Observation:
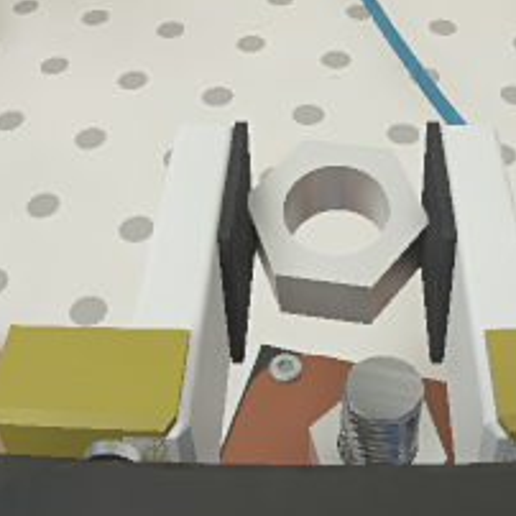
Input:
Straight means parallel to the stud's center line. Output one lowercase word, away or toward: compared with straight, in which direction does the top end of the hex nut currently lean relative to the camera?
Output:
toward
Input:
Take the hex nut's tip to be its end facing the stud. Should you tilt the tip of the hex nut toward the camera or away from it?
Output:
toward
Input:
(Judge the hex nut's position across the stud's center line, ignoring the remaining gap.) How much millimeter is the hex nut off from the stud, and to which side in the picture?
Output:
7 mm to the left
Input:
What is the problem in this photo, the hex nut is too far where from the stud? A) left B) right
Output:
A
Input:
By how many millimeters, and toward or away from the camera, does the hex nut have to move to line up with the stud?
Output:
5 mm toward the camera.
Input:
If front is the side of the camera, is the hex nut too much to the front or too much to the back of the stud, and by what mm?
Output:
Too much to the back, 5 mm.
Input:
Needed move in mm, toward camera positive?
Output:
5 mm
